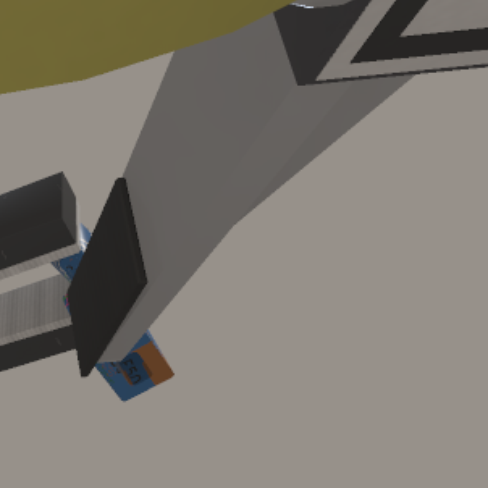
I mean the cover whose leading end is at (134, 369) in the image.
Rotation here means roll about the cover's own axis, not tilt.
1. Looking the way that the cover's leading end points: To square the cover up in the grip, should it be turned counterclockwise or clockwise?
counterclockwise
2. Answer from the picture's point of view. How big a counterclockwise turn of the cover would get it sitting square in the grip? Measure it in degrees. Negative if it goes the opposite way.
-5
